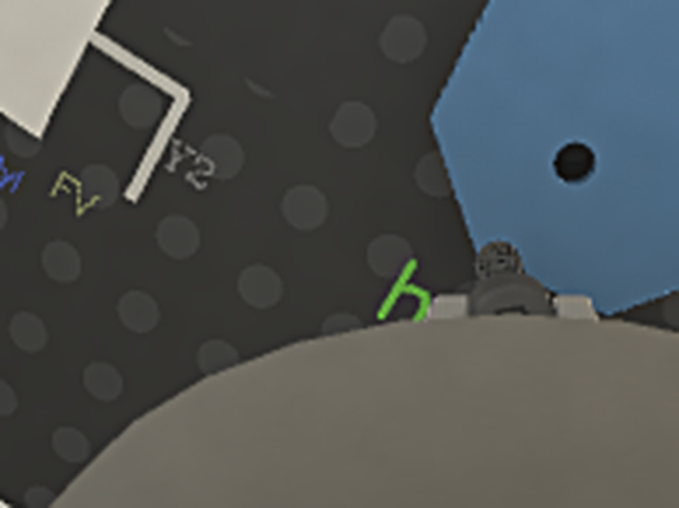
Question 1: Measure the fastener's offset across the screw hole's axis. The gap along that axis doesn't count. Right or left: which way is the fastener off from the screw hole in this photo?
It's off to the left.
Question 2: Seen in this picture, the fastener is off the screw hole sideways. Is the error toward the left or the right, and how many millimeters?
Toward the left, 20.8 mm
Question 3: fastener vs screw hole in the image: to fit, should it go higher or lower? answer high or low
high
